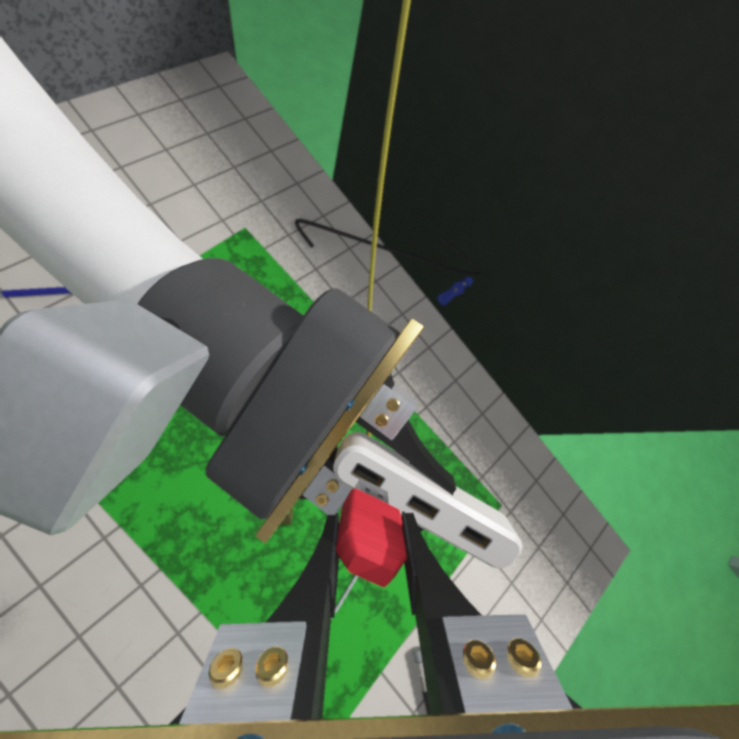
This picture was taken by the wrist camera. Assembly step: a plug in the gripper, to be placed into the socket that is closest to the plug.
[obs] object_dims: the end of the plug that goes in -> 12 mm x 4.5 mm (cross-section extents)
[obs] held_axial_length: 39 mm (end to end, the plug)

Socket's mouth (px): [368, 476]
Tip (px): [371, 489]
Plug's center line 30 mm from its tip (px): [371, 547]
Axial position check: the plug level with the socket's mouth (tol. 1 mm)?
No
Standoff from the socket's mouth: 7.0 mm
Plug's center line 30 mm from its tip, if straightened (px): [371, 547]
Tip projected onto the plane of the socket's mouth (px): [371, 479]
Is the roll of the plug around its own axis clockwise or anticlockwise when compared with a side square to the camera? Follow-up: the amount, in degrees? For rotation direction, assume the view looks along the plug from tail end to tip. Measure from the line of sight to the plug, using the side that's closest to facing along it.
Clockwise, 28 degrees
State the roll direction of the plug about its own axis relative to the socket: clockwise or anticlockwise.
Anticlockwise
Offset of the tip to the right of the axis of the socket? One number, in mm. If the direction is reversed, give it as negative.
+1.3
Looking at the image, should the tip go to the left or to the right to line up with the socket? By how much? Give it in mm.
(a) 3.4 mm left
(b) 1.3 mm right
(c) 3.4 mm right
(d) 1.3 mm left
d
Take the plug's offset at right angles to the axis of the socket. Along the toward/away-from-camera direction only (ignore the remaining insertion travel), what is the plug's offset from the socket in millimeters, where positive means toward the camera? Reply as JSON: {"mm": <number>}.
{"mm": -1.4}
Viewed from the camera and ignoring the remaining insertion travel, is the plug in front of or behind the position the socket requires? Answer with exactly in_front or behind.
behind
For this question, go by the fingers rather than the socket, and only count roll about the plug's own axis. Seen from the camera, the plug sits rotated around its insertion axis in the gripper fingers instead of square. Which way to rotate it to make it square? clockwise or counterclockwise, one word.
counterclockwise
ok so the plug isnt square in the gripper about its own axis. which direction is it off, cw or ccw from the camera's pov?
cw
